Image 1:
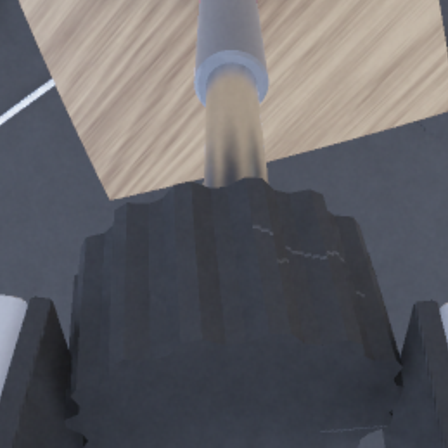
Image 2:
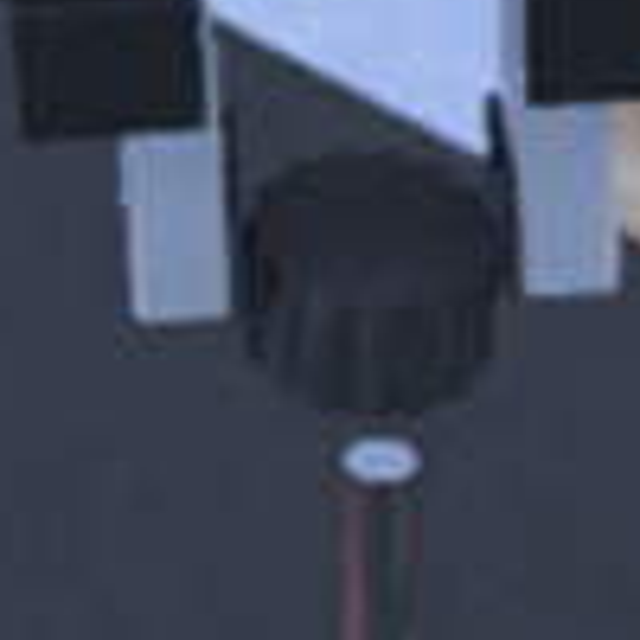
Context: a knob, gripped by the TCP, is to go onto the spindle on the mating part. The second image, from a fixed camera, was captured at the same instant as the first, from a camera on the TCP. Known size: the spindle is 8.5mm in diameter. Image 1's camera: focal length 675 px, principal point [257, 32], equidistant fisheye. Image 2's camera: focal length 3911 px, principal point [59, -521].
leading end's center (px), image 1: [223, 281]
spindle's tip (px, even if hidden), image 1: [237, 214]
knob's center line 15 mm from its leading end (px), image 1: [238, 409]
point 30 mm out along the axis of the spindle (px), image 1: [248, 416]
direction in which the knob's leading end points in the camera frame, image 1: [-0.12, -0.53, 0.84]
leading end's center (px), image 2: [364, 336]
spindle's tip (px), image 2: [381, 460]
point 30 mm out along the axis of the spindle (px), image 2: [381, 241]
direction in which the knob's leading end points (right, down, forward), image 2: [-0.04, 0.88, 0.46]
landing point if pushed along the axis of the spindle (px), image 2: [363, 445]
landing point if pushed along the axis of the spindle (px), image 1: [221, 193]
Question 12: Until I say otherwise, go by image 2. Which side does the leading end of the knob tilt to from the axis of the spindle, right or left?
left
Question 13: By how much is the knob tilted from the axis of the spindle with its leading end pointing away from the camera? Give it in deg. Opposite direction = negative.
8
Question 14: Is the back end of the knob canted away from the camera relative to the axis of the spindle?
no
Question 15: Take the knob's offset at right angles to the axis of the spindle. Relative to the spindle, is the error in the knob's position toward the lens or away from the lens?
Away from the lens
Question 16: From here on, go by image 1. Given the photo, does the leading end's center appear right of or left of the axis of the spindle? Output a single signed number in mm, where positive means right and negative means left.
-1.8
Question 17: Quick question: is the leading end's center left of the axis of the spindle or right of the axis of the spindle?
left
